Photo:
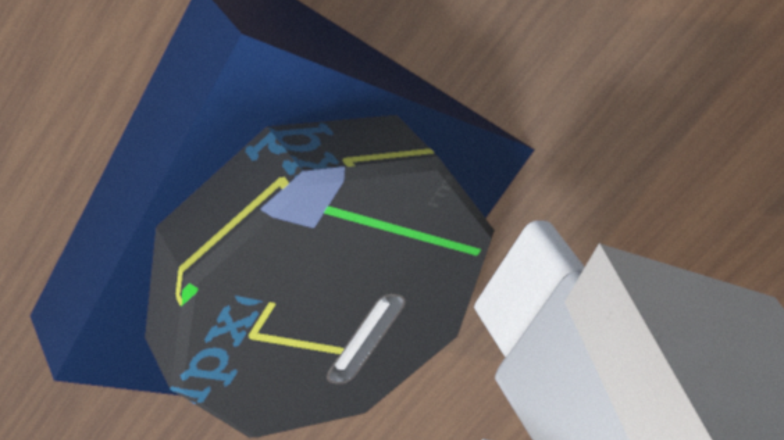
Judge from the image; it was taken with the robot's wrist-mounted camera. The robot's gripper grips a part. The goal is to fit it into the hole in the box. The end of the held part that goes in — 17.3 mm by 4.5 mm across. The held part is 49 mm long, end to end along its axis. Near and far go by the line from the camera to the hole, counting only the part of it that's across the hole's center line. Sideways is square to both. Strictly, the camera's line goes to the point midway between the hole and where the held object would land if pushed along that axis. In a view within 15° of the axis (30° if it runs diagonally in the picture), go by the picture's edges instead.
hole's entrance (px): [365, 339]
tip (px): [511, 266]
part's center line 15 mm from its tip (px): [564, 342]
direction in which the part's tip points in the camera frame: [-0.29, -0.67, 0.69]
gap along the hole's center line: 12 mm
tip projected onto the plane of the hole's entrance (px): [467, 219]

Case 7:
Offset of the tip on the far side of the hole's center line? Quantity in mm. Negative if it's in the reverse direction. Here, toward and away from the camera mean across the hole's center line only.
-7

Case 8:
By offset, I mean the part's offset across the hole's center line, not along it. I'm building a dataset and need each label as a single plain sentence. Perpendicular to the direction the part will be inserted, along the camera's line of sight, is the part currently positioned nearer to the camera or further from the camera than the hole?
It is positioned nearer to the camera.

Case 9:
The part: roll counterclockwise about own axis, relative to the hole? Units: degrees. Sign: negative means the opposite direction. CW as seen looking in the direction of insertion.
+11

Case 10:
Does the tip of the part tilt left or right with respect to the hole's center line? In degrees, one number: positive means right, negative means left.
+7

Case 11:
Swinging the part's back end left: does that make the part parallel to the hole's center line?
no
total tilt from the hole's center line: 7°
